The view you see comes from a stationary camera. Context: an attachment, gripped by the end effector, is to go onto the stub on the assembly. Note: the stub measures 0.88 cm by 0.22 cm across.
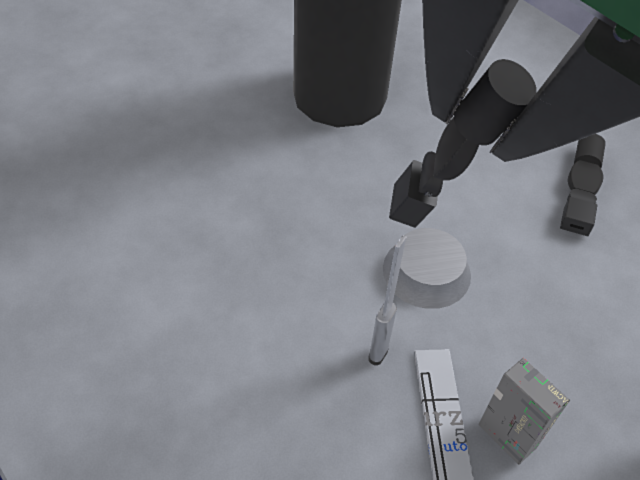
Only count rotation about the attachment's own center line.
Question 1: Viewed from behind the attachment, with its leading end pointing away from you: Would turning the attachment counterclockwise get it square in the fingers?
no
